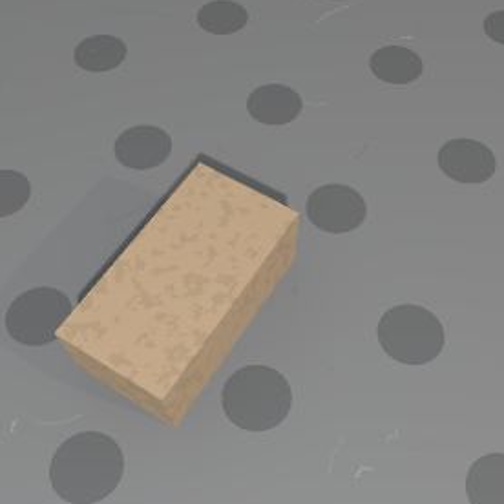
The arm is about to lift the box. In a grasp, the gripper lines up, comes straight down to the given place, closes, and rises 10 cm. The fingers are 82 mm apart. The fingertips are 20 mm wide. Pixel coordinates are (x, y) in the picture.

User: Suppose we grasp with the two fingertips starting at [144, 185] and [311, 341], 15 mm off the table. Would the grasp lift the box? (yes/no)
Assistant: yes
